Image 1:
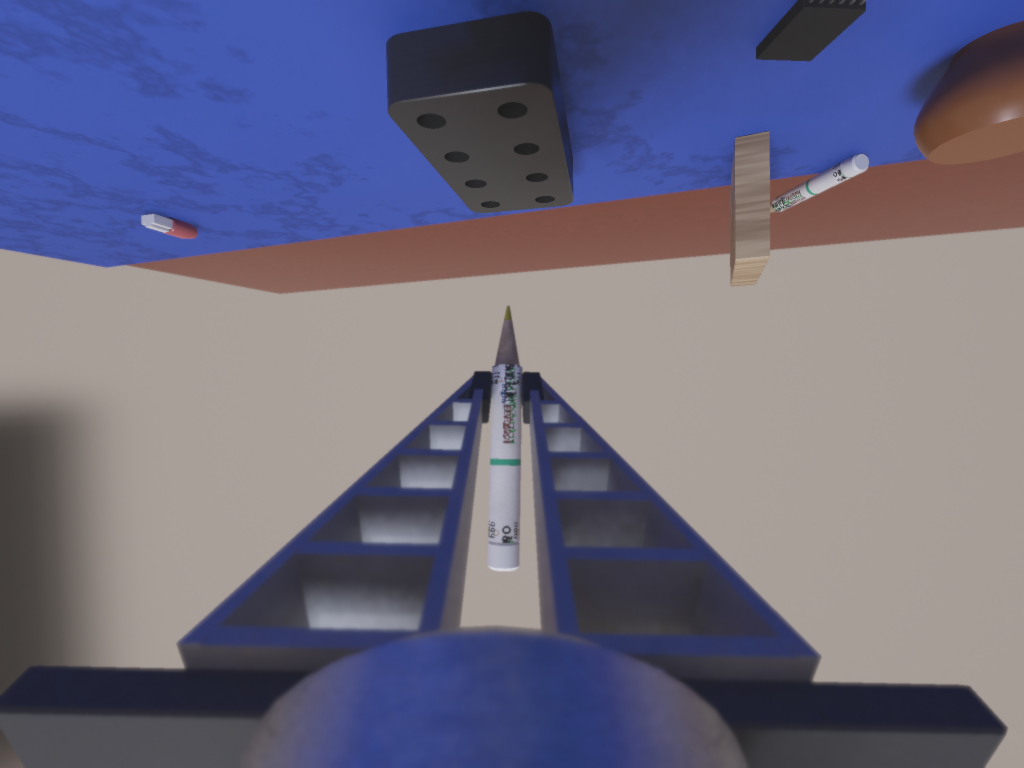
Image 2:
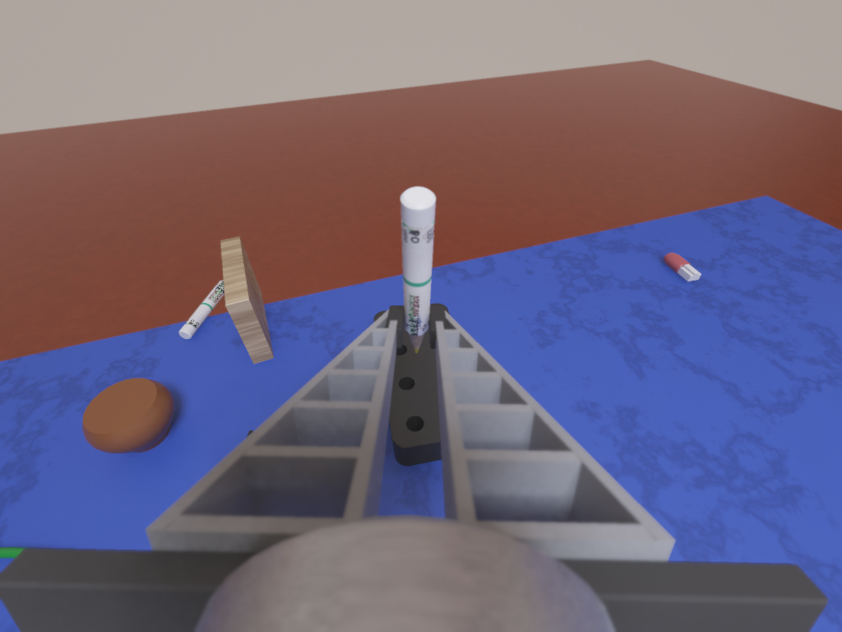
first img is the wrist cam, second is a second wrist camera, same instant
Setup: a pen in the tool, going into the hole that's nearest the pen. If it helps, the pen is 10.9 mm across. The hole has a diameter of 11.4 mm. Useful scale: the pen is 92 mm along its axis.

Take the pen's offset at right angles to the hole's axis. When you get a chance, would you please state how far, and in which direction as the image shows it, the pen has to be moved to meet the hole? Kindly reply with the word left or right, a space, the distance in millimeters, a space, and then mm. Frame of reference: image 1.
right 3 mm

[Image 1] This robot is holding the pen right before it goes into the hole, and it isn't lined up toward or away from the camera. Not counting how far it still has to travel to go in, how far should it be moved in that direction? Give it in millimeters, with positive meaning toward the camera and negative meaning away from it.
-5 mm

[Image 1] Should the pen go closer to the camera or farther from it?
Farther

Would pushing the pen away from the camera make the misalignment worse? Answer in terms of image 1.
No

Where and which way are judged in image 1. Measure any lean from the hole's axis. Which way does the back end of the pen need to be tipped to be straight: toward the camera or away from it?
The back end needs to be tipped away from the camera.

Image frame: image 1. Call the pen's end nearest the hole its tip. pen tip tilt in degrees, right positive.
2.0

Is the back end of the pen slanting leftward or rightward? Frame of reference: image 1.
It slants leftward.
